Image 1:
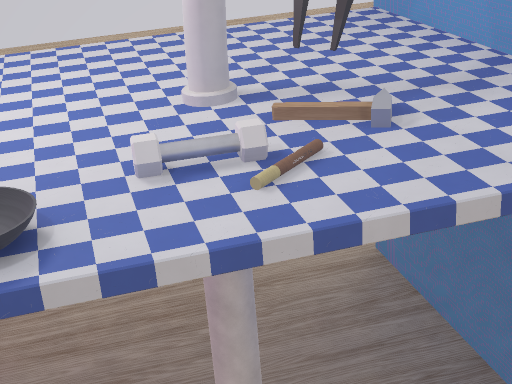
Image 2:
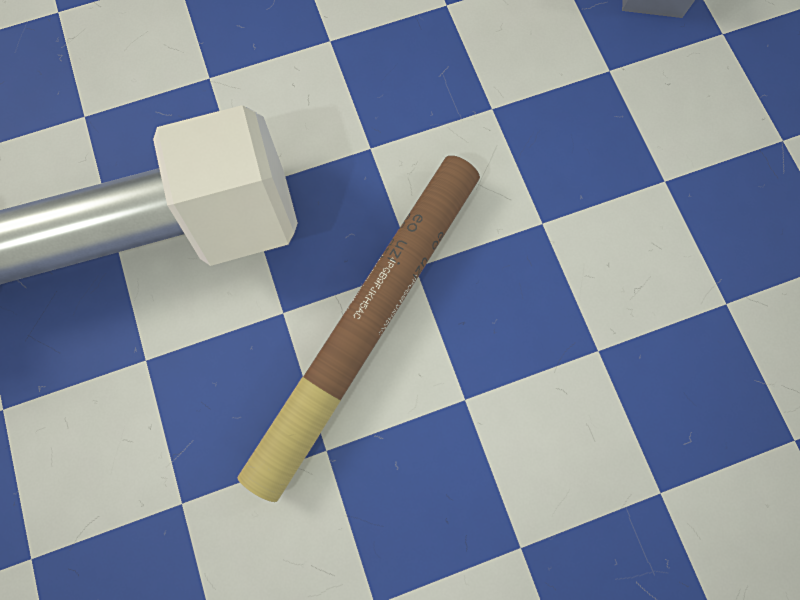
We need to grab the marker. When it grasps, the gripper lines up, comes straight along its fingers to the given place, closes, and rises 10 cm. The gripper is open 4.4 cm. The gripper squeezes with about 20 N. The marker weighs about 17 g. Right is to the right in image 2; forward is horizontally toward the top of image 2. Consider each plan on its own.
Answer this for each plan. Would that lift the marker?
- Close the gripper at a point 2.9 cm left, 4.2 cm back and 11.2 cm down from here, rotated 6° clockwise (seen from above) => No.
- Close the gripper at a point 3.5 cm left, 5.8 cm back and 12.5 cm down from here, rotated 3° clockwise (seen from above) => Yes.
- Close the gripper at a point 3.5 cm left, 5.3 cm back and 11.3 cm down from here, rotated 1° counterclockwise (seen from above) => No.
